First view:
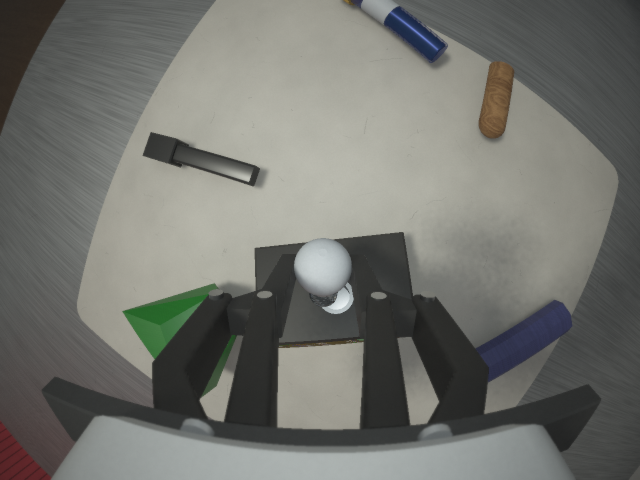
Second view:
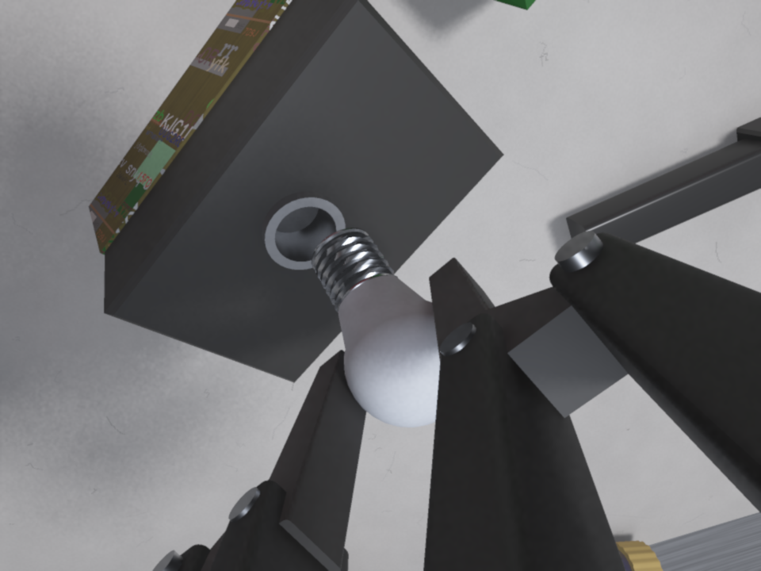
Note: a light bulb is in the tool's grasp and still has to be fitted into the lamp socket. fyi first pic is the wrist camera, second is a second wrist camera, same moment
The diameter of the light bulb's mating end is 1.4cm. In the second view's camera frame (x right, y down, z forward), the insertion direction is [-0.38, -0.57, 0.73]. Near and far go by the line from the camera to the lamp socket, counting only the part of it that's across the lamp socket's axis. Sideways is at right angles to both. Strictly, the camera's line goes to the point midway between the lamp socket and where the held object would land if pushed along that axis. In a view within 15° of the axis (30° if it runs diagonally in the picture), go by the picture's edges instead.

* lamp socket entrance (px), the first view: (335, 295)
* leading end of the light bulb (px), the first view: (323, 294)
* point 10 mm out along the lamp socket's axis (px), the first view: (334, 293)
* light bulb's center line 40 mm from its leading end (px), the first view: (322, 253)
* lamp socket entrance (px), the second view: (306, 235)
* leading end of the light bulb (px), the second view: (340, 250)
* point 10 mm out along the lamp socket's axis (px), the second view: (318, 258)
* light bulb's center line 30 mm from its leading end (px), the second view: (410, 365)
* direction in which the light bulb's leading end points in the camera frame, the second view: [-0.46, -0.73, 0.51]
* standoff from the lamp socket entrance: 14.4 mm
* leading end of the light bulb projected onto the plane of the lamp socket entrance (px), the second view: (320, 217)
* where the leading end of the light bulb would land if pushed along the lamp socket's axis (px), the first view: (325, 297)

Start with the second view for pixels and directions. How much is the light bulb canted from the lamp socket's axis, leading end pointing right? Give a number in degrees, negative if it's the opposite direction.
0

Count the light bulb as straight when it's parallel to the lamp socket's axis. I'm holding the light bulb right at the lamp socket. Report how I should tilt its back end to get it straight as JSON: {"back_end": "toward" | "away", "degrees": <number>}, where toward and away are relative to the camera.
{"back_end": "toward", "degrees": 17}

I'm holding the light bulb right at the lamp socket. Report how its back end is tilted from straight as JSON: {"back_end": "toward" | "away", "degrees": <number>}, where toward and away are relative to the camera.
{"back_end": "away", "degrees": 17}

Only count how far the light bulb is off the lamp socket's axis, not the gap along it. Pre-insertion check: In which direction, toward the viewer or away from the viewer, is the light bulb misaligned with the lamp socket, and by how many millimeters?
Toward the viewer, 2.3 mm
